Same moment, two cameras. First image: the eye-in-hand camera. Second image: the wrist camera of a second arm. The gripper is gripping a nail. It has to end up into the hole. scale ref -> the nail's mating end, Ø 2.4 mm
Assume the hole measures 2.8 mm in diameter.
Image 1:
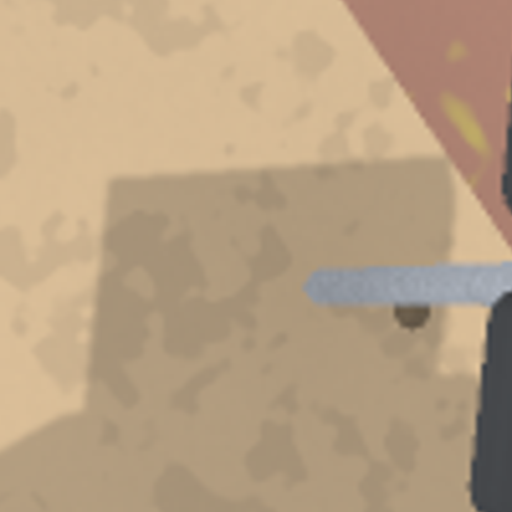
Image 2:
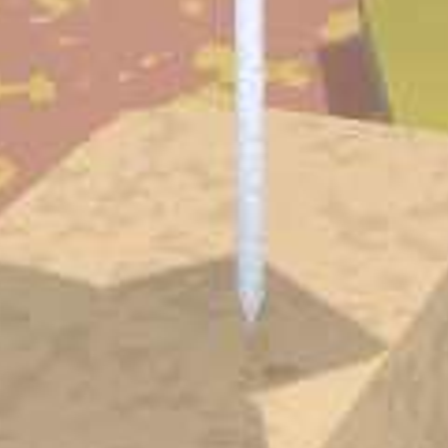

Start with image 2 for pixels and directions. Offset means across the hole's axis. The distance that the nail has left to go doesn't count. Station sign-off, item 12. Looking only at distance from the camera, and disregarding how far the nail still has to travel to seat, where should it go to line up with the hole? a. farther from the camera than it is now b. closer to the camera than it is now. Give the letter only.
b

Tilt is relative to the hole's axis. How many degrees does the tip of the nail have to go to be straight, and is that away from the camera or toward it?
1.6°, away from the camera

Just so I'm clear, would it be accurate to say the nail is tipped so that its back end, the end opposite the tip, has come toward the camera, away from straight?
No

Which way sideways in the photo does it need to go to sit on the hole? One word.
right

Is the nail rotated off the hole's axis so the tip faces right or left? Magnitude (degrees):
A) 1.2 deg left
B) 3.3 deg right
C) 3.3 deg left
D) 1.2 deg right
C
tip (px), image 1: (305, 287)
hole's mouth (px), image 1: (412, 309)
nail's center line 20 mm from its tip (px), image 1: (417, 285)
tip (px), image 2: (250, 324)
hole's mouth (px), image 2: (279, 370)
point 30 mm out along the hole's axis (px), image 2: (260, 63)
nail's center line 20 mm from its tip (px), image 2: (249, 127)
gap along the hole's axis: 0.5 mm
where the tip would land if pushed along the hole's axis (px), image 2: (251, 328)
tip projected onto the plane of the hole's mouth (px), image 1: (302, 287)
